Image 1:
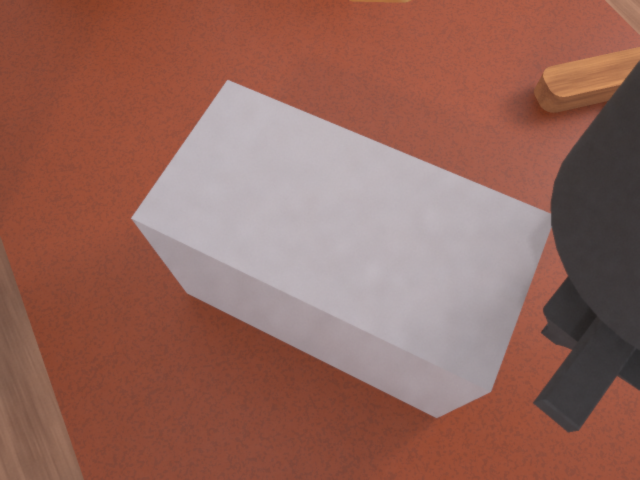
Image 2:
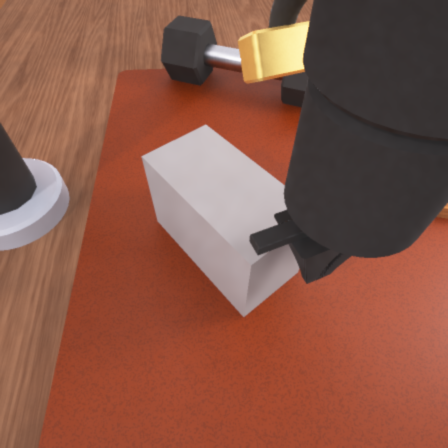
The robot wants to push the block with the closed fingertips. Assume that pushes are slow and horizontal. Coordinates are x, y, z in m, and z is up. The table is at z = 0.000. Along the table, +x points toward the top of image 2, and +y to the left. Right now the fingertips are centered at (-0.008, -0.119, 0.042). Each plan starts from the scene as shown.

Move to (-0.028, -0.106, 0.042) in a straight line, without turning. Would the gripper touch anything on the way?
No

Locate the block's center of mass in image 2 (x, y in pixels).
(224, 217)

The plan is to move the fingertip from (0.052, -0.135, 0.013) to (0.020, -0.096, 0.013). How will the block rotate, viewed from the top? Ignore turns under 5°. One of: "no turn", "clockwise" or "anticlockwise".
clockwise

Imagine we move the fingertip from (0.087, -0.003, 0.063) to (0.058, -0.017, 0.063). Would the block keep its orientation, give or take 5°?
No.
